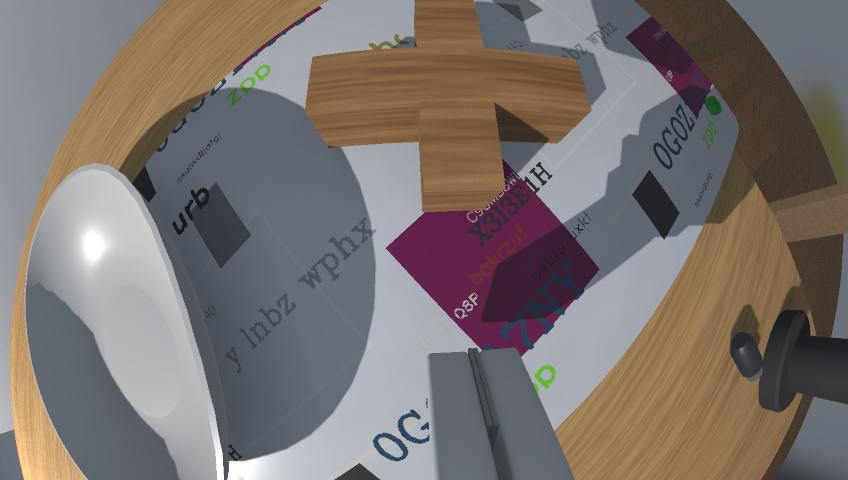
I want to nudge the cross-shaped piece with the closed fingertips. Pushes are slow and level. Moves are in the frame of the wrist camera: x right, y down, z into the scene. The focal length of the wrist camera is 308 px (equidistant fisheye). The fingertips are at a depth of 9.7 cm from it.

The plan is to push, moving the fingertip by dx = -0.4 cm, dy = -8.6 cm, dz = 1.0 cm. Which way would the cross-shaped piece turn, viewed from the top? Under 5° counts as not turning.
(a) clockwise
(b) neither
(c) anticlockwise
b

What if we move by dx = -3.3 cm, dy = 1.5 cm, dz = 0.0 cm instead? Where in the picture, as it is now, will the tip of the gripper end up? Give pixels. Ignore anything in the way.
(374, 404)

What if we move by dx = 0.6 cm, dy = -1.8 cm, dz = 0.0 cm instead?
(491, 318)

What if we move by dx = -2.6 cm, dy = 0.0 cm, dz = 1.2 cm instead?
(397, 356)

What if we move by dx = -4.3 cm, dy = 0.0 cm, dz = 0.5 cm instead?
(346, 361)
